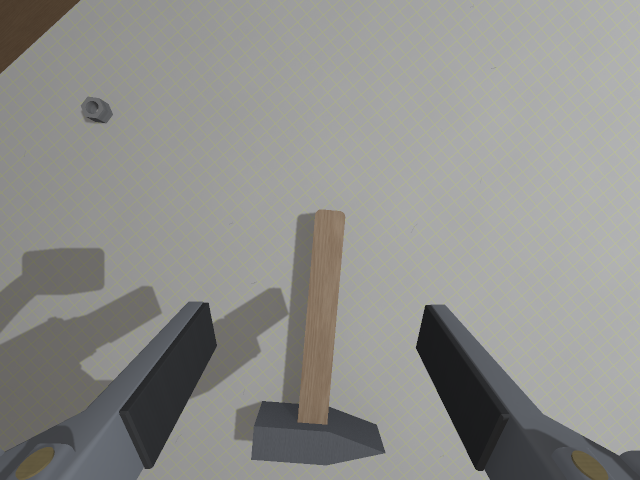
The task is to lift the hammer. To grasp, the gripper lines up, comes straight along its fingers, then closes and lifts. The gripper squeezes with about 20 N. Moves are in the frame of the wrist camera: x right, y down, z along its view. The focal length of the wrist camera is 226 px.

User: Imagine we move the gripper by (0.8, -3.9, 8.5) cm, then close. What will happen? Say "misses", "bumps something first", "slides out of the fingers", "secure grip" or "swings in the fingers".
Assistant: swings in the fingers
